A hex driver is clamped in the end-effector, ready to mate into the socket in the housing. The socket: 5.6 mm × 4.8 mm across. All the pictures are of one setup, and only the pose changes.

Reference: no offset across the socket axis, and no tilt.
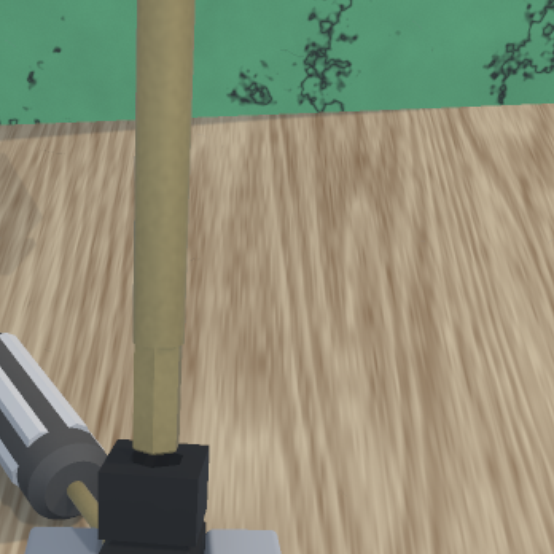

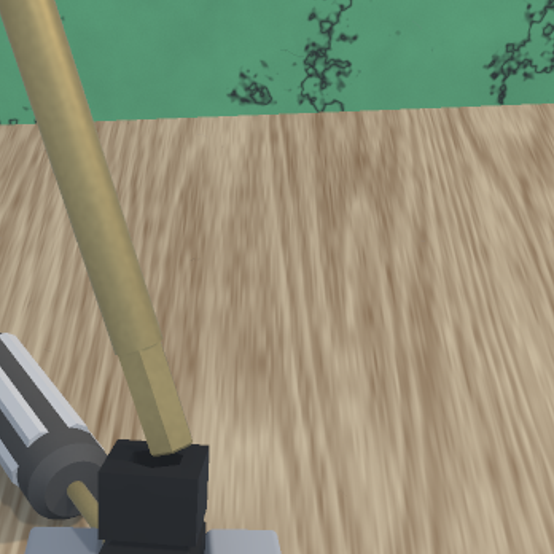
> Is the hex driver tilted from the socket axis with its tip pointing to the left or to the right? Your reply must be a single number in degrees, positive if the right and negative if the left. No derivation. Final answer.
19.3

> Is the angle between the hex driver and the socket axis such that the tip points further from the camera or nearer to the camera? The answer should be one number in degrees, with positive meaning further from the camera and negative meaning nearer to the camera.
-4.3

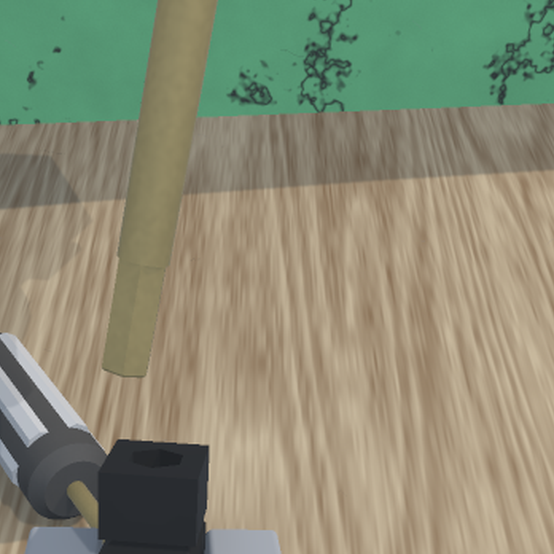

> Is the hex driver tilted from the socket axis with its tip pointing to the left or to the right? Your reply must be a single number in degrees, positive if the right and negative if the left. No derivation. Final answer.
-8.9

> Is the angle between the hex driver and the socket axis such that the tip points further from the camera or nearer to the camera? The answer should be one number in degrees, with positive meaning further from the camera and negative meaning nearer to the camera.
1.9

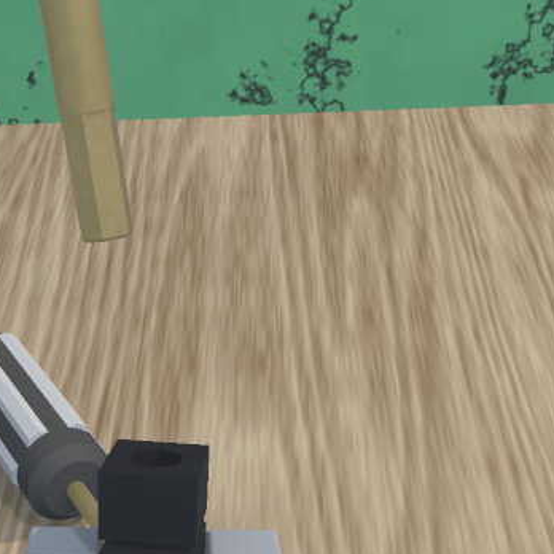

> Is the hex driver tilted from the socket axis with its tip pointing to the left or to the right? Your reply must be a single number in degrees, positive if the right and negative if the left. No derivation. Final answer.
9.9

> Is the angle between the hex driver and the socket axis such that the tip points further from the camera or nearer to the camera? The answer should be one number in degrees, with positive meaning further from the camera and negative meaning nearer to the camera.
-1.0

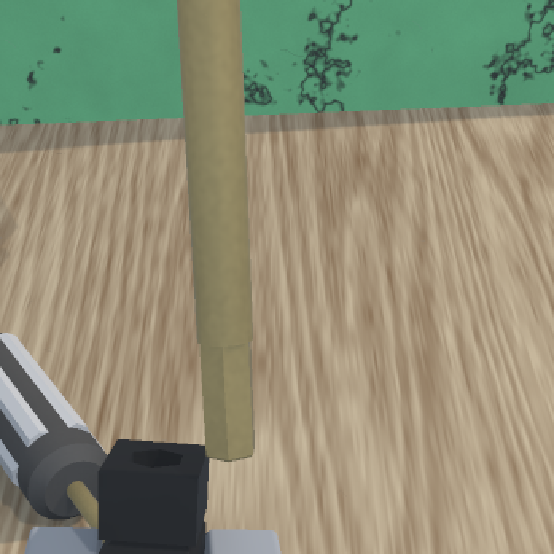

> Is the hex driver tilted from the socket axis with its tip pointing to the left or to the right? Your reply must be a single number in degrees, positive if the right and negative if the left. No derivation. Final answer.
5.5

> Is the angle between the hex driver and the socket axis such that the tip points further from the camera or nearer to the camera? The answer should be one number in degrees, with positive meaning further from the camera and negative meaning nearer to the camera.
1.1

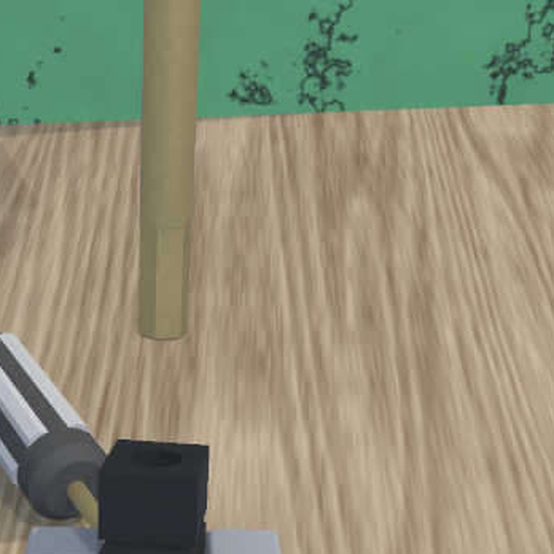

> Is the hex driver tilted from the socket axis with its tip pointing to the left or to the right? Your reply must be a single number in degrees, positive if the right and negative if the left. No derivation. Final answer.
-0.3

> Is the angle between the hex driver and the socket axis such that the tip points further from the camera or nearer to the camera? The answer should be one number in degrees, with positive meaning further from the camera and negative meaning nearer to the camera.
-0.6

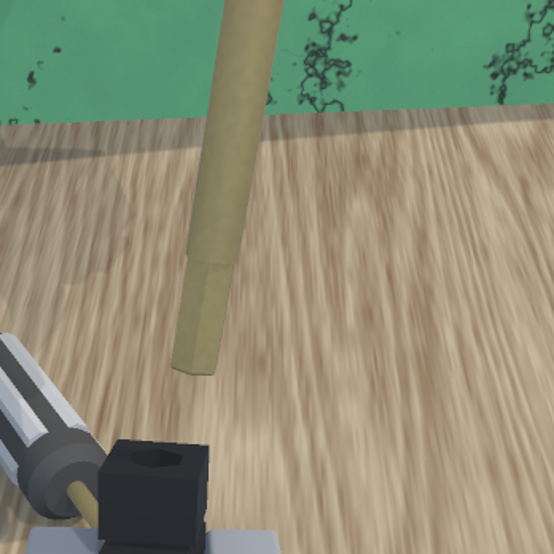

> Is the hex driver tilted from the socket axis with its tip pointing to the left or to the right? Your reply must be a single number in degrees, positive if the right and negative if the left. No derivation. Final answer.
-7.2

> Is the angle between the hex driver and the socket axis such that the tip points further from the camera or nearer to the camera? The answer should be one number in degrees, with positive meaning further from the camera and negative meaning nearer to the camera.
0.8

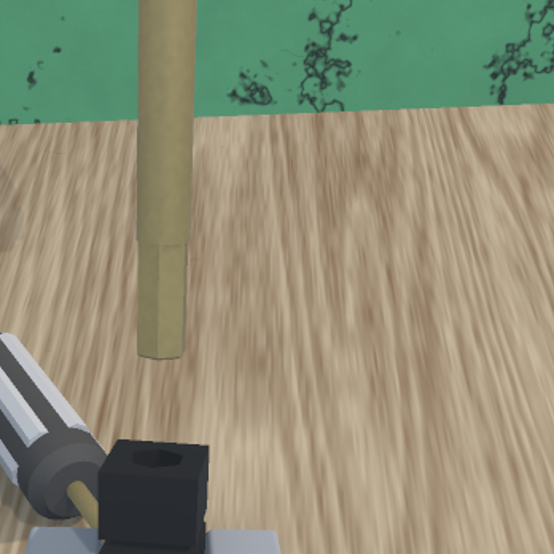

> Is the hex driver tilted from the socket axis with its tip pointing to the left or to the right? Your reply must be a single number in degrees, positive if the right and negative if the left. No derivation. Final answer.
0.3

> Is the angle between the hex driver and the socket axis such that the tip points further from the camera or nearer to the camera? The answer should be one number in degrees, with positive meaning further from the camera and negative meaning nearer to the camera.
0.6
